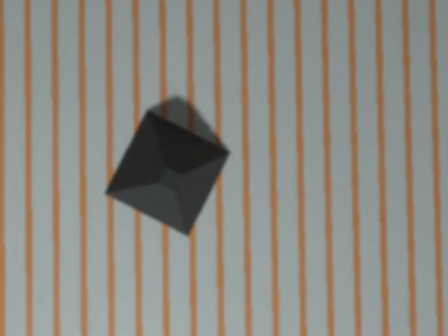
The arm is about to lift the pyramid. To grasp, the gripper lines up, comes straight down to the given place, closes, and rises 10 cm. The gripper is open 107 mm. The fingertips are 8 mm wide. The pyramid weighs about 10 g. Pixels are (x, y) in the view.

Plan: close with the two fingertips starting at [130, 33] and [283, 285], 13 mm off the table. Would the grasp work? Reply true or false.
false
